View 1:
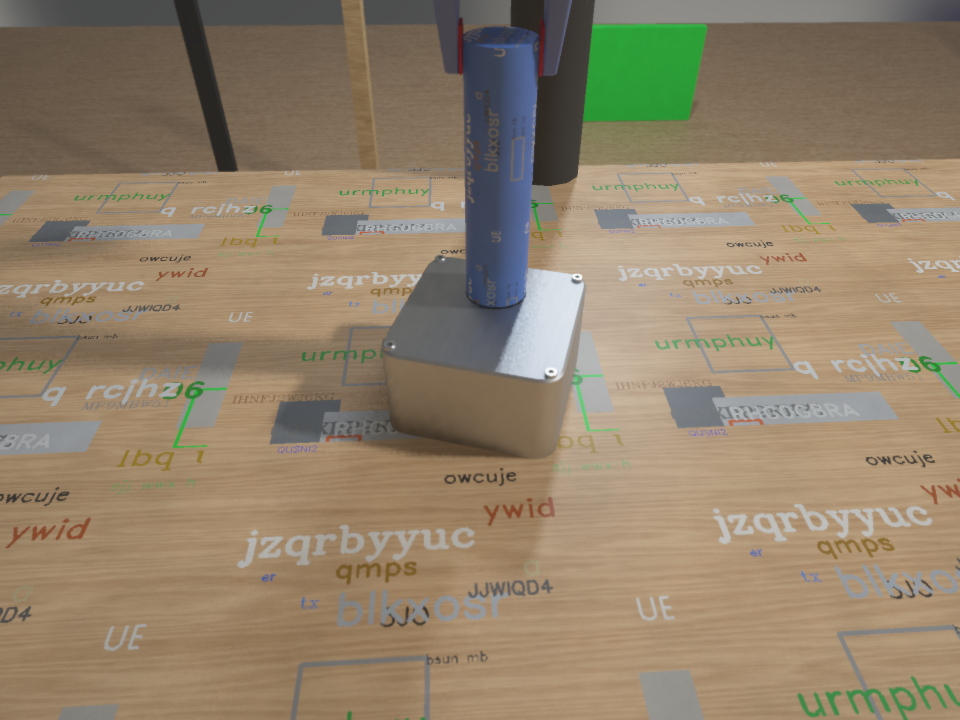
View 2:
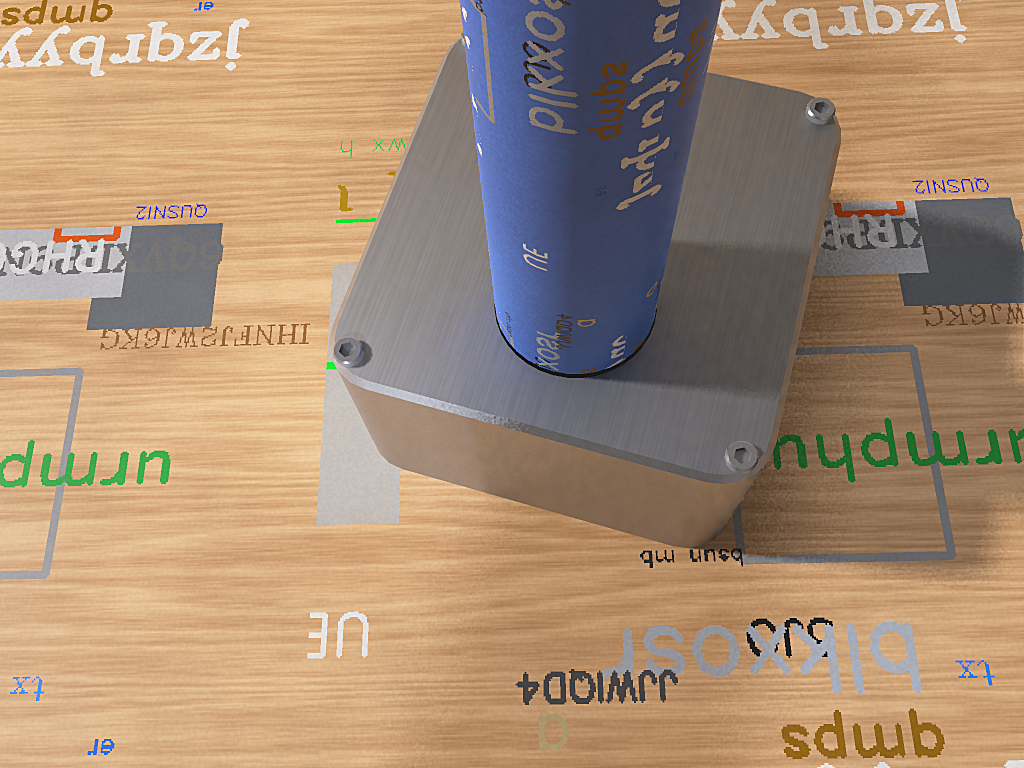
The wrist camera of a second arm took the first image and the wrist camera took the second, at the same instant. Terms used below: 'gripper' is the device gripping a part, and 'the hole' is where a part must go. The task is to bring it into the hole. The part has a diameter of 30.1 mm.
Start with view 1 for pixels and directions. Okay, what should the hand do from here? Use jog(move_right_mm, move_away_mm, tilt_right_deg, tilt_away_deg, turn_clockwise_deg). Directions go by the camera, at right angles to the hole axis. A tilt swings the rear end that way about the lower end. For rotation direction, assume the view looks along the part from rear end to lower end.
jog(0.0, 0.0, 0, 0, 0)
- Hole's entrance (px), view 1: x=496, y=291
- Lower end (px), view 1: x=496, y=289
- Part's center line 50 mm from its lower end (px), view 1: x=498, y=197
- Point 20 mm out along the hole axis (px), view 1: x=496, y=257
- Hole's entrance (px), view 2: x=575, y=303
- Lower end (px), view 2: x=575, y=300
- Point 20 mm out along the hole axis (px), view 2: x=577, y=248
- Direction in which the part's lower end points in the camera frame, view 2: [0.04, 0.38, 0.92]
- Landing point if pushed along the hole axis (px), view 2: x=575, y=303
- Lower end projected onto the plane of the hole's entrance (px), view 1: x=496, y=291
